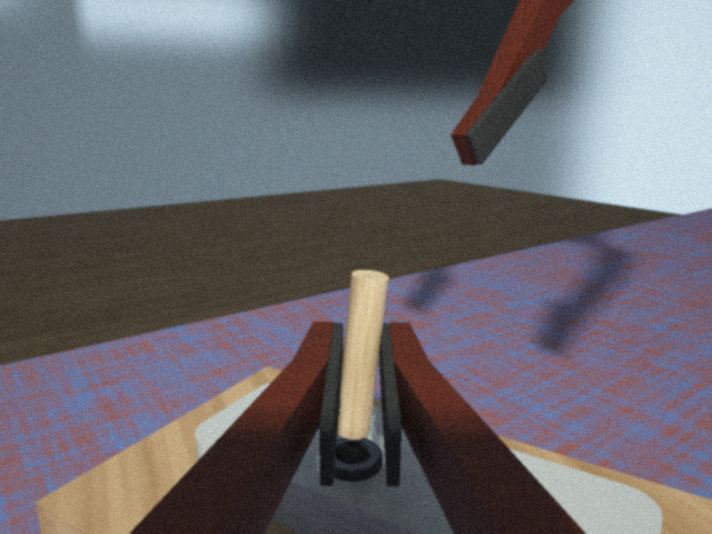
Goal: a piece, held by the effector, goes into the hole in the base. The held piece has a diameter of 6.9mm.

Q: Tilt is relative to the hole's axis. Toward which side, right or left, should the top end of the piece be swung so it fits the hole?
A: left
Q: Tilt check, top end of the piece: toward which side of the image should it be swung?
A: Left
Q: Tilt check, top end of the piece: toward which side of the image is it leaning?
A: Right
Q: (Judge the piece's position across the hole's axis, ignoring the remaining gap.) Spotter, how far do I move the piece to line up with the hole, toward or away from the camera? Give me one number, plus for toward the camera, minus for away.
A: -1.5 mm
